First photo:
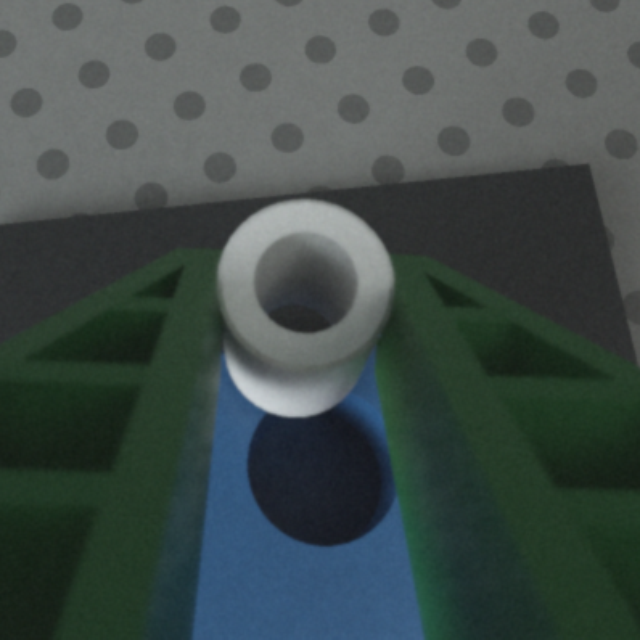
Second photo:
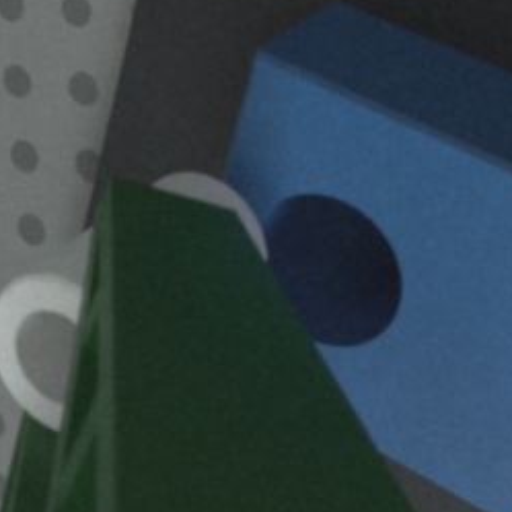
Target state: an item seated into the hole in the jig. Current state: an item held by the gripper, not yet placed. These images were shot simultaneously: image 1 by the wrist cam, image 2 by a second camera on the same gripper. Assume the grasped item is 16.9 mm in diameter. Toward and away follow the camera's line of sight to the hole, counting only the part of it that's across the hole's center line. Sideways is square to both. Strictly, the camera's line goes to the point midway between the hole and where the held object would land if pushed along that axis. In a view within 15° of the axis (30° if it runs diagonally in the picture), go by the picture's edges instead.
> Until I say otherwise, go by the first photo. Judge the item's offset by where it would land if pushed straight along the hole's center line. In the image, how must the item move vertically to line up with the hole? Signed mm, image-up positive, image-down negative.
-13.5 mm
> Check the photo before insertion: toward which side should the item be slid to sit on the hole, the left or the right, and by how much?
The right, 3.3 mm
